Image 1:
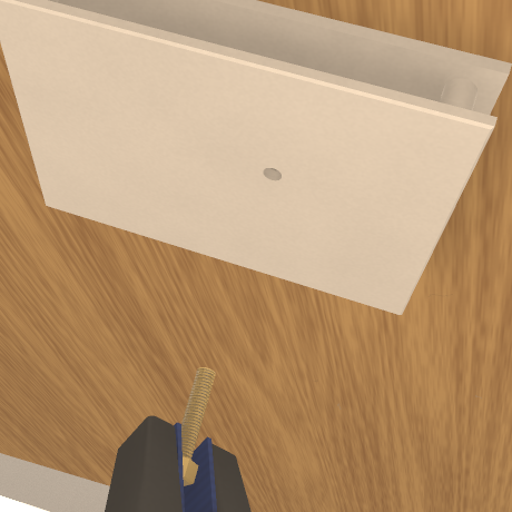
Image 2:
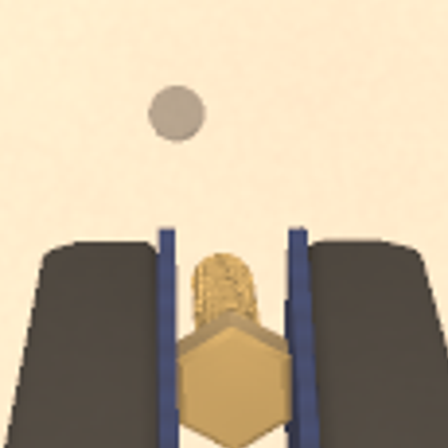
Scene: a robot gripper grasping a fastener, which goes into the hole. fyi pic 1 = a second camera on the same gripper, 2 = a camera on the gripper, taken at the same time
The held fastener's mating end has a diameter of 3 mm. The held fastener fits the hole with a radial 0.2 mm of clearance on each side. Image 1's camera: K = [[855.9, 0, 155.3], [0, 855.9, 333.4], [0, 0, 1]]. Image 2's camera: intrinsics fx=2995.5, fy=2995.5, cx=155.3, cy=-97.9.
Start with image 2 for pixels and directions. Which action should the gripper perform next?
Tilt the fastener's tail end 3° right and 4° toward the top of the picture, pivoting on its tip. Shift the fastener 0.6 mm right and 2.7 mm toward the top of the picture. Then slide it straight in.
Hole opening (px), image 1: [272, 174]
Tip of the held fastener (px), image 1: [206, 371]
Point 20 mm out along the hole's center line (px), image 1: [235, 269]
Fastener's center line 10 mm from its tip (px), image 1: [189, 430]
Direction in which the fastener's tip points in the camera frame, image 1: [0.28, -0.86, 0.42]
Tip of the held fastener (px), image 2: [222, 282]
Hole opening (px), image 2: [176, 113]
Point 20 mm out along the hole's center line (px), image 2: [203, 163]
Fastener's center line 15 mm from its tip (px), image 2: [231, 372]
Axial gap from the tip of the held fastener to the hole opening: 39.5 mm
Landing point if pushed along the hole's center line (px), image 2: [166, 158]
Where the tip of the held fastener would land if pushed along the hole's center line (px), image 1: [284, 170]
